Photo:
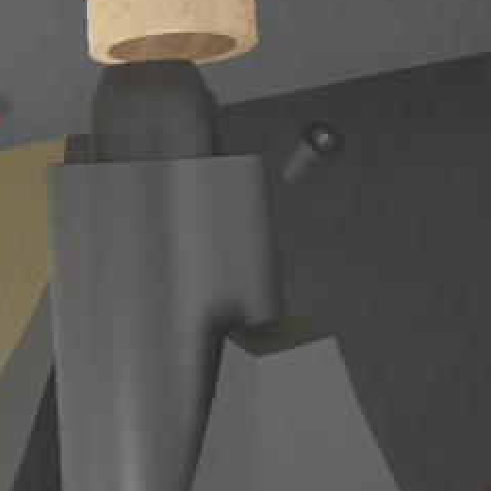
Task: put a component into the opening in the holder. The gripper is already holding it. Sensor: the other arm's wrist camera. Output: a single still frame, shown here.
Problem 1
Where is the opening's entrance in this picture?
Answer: (172, 48)

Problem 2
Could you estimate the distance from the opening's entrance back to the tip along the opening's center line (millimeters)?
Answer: 2

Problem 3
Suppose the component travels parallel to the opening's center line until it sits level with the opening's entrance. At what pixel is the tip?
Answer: (147, 49)

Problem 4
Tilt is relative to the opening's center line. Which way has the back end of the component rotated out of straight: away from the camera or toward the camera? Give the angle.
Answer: Away from the camera, 7°

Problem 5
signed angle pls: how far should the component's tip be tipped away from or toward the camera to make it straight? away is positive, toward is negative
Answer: +7°

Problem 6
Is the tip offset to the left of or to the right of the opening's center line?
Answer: Left

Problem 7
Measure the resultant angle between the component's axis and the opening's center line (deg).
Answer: 7
